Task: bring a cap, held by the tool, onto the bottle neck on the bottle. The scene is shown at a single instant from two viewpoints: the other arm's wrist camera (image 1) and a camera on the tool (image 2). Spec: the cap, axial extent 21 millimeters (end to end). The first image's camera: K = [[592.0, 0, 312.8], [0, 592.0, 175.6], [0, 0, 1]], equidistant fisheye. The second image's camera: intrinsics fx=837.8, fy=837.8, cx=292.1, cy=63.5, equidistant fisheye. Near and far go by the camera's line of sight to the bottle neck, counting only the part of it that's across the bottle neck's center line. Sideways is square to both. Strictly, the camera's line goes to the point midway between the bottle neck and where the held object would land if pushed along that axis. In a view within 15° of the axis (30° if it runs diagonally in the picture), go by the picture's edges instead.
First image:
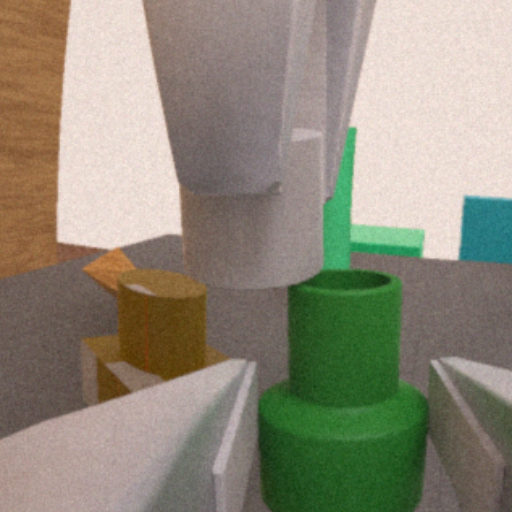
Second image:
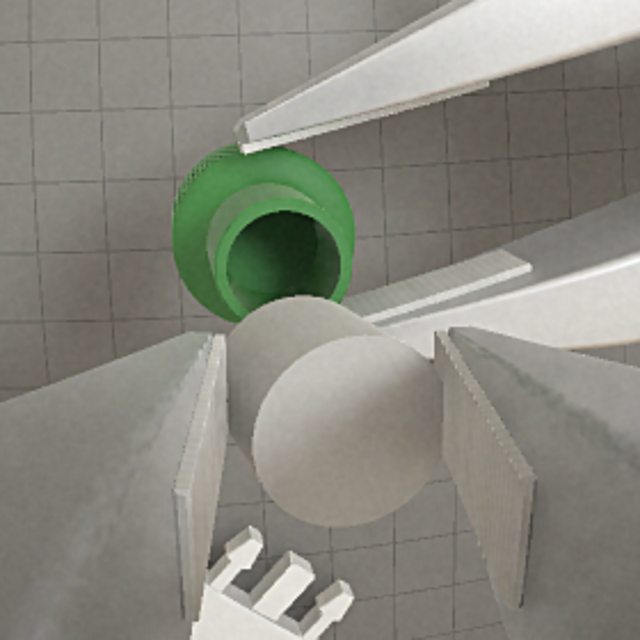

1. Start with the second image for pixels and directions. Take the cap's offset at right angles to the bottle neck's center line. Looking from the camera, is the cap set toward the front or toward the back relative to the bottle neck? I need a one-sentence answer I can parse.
It is set toward the back.
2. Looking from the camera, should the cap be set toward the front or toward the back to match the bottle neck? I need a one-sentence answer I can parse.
It should be set toward the front.
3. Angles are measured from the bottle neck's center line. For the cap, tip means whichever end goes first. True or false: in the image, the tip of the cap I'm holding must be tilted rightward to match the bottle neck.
True
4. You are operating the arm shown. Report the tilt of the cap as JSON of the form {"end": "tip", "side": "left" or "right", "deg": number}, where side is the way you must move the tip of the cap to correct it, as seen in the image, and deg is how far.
{"end": "tip", "side": "right", "deg": 7.9}
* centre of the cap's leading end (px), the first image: (253,265)
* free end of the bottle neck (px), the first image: (344,279)
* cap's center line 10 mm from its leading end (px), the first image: (251,204)
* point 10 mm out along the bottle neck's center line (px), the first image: (345,215)
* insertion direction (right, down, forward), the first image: [0.00, 1.00, 0.04]
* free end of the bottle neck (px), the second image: (284,267)
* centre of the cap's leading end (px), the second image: (297,378)
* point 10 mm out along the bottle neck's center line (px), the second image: (296,285)
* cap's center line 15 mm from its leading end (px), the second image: (337,417)
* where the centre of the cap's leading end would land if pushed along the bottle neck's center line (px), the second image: (295,374)
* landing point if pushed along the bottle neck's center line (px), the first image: (253,276)
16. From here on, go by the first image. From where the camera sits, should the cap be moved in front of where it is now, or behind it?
in front
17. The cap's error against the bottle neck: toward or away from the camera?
Away
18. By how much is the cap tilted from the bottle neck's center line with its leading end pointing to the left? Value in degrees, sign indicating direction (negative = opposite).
-0.7
